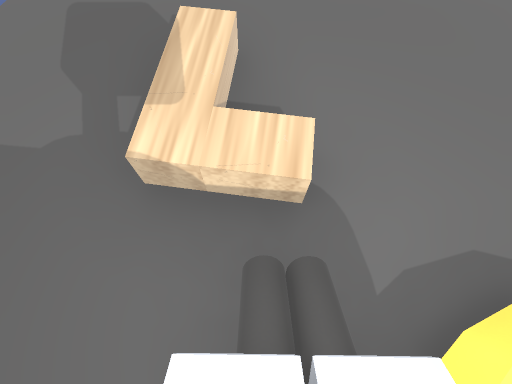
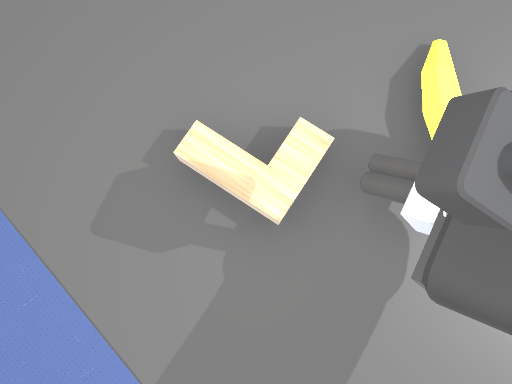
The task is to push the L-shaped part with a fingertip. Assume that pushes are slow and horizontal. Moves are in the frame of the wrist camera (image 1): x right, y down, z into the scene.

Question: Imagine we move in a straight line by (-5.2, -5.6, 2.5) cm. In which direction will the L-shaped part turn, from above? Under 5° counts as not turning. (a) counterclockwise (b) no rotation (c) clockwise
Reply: c
